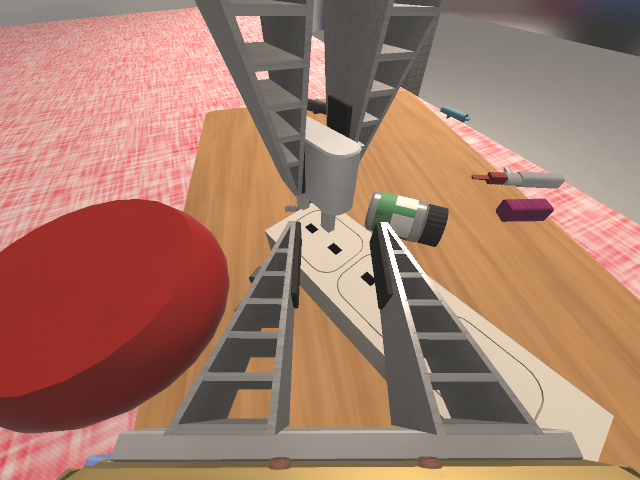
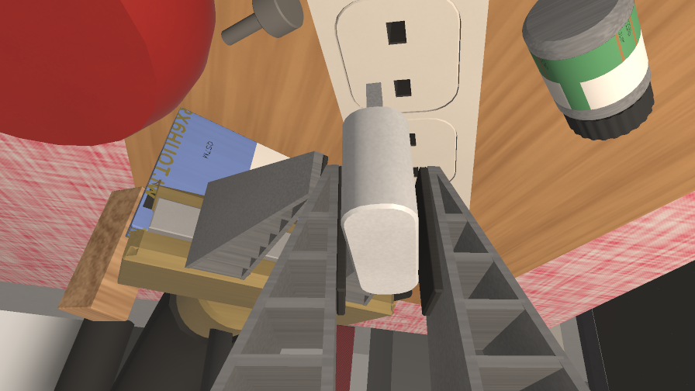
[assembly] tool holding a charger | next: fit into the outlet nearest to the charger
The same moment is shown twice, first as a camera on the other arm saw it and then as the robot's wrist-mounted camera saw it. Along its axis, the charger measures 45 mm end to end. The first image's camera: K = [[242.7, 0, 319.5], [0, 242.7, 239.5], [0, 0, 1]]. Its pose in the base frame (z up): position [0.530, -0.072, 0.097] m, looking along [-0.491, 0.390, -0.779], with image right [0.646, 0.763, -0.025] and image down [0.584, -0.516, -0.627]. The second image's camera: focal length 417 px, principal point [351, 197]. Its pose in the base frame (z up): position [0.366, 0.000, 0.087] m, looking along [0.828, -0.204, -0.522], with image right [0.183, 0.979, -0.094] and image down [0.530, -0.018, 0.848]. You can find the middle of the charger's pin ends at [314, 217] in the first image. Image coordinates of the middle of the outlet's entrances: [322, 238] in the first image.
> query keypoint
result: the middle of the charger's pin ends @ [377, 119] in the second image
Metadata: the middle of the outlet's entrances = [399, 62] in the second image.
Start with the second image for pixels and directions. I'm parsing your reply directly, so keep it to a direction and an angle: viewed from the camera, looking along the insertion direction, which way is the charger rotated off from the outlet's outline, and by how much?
clockwise 3.2°
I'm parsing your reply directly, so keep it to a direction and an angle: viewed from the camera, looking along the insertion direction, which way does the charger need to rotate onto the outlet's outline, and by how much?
counterclockwise 3.2°
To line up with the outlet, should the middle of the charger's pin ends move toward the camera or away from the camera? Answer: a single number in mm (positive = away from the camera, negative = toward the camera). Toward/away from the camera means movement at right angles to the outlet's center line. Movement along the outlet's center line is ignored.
-2
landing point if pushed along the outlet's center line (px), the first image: [316, 243]
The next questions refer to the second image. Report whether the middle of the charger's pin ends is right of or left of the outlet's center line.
left
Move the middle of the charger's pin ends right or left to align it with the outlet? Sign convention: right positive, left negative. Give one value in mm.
+6
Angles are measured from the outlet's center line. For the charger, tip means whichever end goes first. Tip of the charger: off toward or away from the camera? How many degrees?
Away, 2.9°
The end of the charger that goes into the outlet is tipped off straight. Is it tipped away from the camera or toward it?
away
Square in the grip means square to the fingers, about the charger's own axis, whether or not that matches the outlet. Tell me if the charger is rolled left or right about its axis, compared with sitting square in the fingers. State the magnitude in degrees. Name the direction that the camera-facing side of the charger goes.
left, 8.8°
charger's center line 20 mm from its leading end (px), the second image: [380, 173]
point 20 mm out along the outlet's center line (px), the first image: [322, 215]
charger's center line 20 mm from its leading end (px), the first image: [315, 185]
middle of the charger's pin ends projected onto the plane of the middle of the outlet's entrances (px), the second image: [381, 65]
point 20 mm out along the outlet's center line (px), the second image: [397, 108]
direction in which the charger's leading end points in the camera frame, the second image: [0.00, -0.82, 0.57]
